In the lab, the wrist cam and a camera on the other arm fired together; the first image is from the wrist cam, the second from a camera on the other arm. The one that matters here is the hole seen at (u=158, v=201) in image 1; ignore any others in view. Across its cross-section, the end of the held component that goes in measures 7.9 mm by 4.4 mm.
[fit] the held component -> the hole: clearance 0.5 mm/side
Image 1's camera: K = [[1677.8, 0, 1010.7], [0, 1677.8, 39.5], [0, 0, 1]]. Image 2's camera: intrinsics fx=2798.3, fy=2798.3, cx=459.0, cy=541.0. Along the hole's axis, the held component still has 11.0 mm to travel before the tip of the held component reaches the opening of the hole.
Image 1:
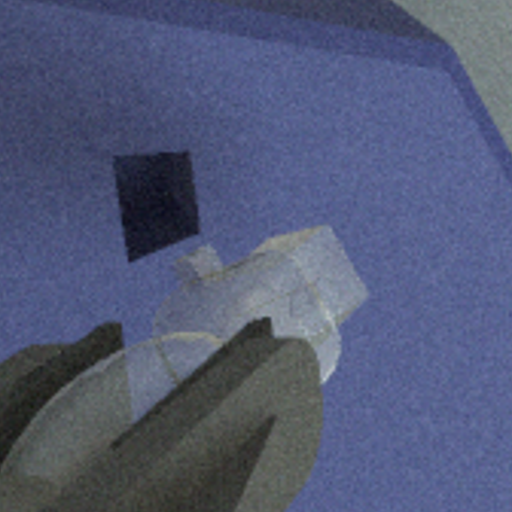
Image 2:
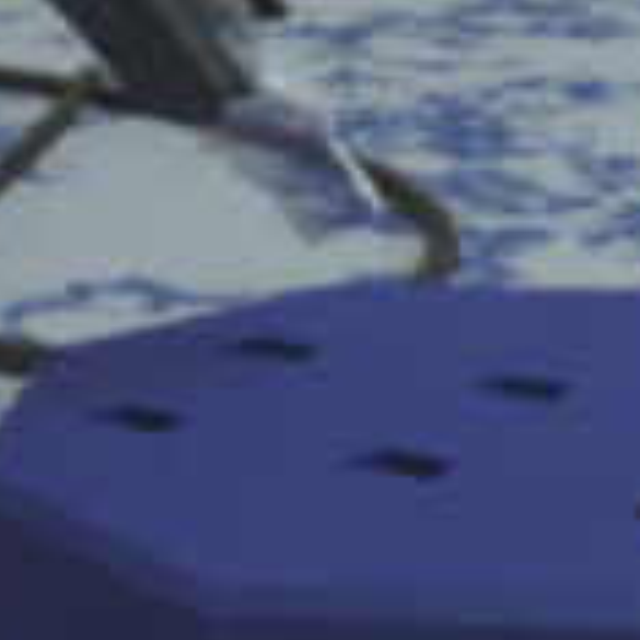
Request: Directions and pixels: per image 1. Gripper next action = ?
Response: Tilt the held component's back end 37 deg right and 14 deg down in the image, pivoting on its tip. Twist it 24 deg clockwise, as seen from its back end. Move the held component 7.8 mm left and 4.1 mm up in the image. Then guide it straight in.
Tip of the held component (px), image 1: [323, 270]
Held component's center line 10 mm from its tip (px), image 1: [271, 316]
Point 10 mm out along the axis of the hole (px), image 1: [200, 254]
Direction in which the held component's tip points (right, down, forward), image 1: [-0.04, -0.19, 0.98]
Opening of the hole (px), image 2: [273, 348]
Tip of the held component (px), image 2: [346, 218]
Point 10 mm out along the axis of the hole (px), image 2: [271, 244]
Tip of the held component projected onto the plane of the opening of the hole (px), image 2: [347, 331]
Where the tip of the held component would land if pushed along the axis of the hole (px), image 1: [272, 213]

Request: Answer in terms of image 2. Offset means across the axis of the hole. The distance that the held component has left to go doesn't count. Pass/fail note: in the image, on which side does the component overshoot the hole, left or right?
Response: Right

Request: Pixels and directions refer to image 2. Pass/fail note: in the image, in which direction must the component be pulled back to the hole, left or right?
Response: Left

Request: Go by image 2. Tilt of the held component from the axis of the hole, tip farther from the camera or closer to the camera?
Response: Farther

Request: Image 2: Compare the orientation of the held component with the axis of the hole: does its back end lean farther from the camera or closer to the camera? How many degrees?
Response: 30 deg closer
